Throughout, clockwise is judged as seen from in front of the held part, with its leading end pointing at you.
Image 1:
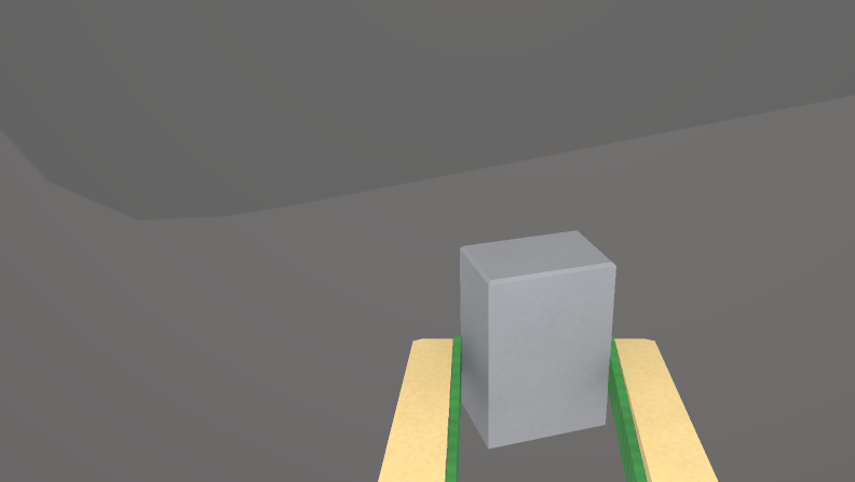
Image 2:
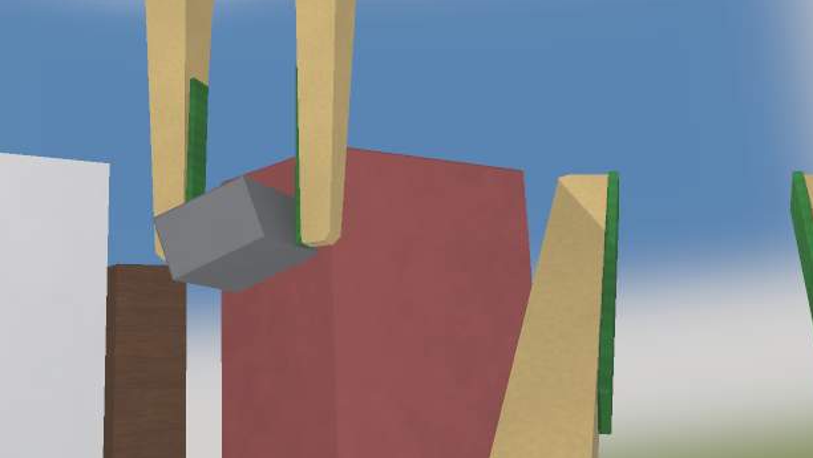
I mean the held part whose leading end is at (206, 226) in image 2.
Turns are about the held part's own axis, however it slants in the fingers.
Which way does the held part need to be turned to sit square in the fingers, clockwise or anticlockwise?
clockwise

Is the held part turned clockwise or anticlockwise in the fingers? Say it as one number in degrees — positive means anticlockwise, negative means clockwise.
18.9
